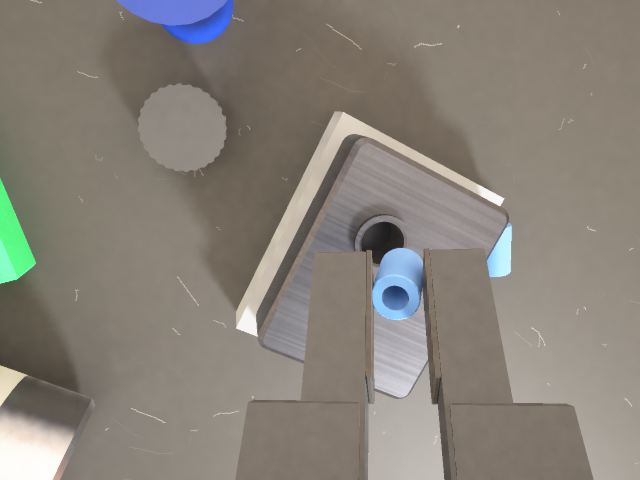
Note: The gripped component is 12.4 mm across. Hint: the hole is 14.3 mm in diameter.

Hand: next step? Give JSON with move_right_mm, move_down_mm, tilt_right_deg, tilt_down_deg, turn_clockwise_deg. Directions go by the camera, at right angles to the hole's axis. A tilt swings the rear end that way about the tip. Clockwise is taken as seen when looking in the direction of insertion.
{"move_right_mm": 0.4, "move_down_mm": -1.5, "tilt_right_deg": 22, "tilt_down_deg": -4, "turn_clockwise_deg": 0}
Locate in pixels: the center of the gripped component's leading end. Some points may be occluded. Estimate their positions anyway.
[401, 268]
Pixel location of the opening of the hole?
[383, 243]
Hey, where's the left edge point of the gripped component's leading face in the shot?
[380, 266]
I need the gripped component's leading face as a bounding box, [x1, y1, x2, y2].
[380, 248, 424, 288]
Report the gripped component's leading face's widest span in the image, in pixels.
44
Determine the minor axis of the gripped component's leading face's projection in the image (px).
40
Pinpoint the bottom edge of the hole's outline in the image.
[382, 265]
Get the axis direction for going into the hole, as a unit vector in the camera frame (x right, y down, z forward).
[-0.16, -0.26, 0.95]
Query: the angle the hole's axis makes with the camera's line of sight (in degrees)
22
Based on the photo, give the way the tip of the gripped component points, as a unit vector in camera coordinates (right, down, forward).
[0.23, -0.33, 0.92]
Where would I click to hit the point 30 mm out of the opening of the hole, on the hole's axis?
[414, 273]
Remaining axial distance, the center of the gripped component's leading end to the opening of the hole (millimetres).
20.8 mm
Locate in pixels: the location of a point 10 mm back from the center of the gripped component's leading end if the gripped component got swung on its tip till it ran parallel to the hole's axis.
[413, 280]
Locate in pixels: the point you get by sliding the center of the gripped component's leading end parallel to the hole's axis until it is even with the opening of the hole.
[382, 248]
